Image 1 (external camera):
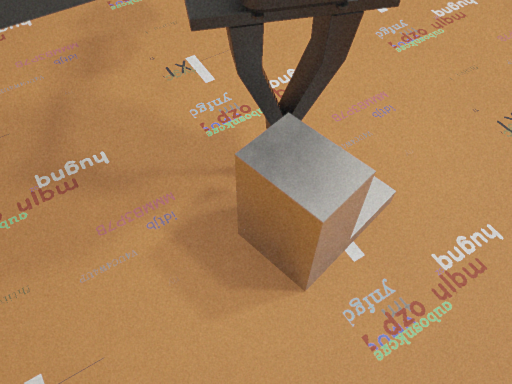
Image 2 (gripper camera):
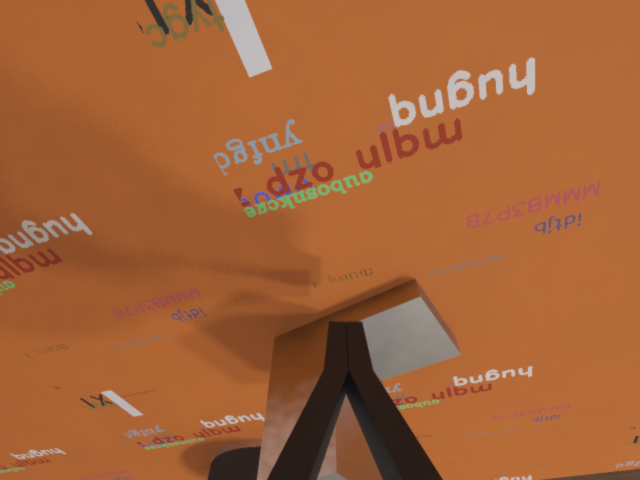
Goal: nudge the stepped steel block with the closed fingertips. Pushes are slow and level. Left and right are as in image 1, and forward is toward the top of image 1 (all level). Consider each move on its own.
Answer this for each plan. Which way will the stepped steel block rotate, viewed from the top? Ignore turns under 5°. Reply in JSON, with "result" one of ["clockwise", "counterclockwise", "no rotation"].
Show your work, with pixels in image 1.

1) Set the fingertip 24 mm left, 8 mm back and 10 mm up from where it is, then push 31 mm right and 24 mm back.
Center of mass: (304, 204)
Path: (237, 135) to (297, 172)
Looking along the push, its line passes 9 mm left of the center of mass.
Pushing on the left turns it clockwise.
Answer: {"result": "clockwise"}

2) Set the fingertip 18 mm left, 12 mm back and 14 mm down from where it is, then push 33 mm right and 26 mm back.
Center of mass: (304, 204)
Path: (247, 170) to (307, 209)
Looking along the push, its line passes 8 mm left of the center of mass.
Pushing on the left turns it clockwise.
Answer: {"result": "clockwise"}

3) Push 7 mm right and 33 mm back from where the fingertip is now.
Center of mass: (304, 204)
Path: (280, 138) to (296, 186)
Looking along the push, its line passes 1 mm right of the center of mass.
The fingertip meets that side 49° from head-on, so it slides along it, and the force ends up right of the center of mass.
That turns it counterclockwise.
Answer: {"result": "counterclockwise"}

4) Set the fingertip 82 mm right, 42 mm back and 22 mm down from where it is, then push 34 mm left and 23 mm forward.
Center of mass: (304, 204)
Path: (429, 223) to (361, 188)
Looking along the push, its line passes 43 mm right of the center of mass.
Pushing on the right turns it counterclockwise.
Answer: {"result": "counterclockwise"}

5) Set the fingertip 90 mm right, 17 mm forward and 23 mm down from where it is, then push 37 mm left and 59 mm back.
Center of mass: (304, 204)
Path: (421, 143) to (376, 223)
Looking along the push, its line passes 34 mm left of the center of mass.
Pushing on the left turns it clockwise.
Answer: {"result": "clockwise"}
